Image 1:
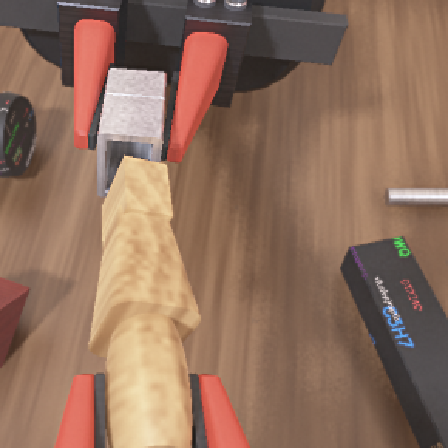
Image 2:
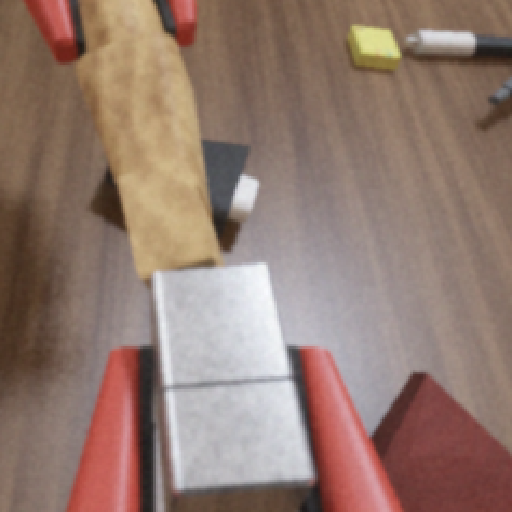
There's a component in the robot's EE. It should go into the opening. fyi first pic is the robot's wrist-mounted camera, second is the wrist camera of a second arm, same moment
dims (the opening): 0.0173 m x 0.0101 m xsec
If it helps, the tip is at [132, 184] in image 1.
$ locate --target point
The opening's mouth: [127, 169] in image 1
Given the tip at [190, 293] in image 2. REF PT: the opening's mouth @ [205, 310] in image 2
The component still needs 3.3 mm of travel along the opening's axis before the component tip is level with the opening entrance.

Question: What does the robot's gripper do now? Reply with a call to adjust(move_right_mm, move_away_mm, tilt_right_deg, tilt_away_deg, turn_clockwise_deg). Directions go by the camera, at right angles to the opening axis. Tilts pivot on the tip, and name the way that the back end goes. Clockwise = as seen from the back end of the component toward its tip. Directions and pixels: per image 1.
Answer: adjust(-1.5, -1.3, -7, 2, -15)

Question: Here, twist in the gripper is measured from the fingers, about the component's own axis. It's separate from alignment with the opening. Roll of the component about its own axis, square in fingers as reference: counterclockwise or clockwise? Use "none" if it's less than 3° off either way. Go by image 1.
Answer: clockwise

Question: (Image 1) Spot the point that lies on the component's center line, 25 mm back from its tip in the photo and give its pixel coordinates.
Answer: [138, 275]

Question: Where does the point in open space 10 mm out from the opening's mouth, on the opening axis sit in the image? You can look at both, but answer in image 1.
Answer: [124, 202]

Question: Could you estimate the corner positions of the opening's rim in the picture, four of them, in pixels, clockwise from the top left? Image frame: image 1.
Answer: [106, 140], [152, 144], [146, 195], [105, 191]

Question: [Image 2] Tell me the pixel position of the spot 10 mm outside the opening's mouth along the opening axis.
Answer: [195, 243]

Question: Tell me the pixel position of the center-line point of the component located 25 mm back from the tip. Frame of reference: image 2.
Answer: [152, 144]

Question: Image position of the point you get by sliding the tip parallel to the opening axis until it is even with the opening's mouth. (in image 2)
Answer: [193, 316]

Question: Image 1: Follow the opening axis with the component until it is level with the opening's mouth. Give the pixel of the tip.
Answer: [133, 173]

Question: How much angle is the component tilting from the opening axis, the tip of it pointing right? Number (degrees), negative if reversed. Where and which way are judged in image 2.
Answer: 6
